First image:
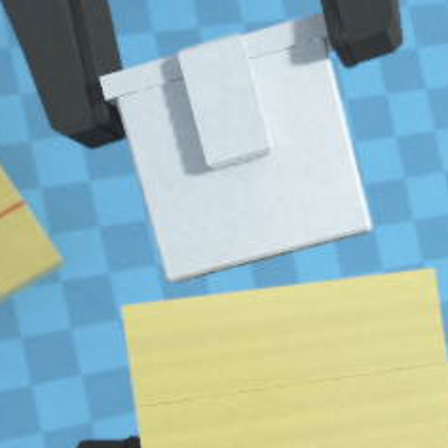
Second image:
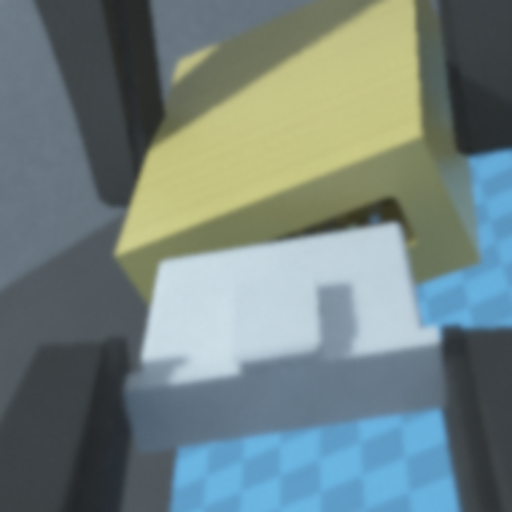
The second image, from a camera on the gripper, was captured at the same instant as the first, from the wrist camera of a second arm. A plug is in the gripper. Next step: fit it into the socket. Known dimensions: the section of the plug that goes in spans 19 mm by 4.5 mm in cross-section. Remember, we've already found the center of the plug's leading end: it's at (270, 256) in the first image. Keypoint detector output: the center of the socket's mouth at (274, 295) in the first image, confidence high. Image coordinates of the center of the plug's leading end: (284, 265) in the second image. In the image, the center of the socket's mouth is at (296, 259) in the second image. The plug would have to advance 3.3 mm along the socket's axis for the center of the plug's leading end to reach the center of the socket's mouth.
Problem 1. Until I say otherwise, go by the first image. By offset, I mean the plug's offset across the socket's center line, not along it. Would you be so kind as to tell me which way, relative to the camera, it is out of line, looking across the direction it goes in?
Toward the camera
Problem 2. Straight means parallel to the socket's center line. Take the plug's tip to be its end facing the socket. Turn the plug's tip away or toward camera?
toward
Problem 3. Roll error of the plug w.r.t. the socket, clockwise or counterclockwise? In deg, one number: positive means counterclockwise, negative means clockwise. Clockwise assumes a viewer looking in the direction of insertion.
-16
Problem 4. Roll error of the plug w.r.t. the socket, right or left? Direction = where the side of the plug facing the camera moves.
Left
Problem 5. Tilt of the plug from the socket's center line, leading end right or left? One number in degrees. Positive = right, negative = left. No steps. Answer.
6
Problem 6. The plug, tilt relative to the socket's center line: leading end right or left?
Right
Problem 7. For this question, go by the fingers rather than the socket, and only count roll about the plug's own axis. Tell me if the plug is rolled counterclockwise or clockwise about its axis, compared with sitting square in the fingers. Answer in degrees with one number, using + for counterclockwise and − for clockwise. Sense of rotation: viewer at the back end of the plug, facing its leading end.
8
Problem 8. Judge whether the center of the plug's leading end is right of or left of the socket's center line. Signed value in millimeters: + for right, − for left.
0.2
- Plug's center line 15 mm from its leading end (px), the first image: (227, 92)
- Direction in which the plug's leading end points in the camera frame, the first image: [0.25, 0.96, 0.10]
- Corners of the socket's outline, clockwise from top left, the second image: (177, 275), (394, 193), (419, 242), (207, 319)
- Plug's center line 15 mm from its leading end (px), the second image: (285, 369)
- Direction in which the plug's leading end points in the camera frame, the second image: [-0.02, -0.49, 0.87]
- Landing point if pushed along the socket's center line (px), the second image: (287, 242)
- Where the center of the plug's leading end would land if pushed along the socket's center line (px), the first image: (275, 293)
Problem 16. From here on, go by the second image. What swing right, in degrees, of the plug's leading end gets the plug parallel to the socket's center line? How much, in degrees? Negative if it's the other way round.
4
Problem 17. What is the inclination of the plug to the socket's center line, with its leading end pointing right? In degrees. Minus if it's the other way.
-4
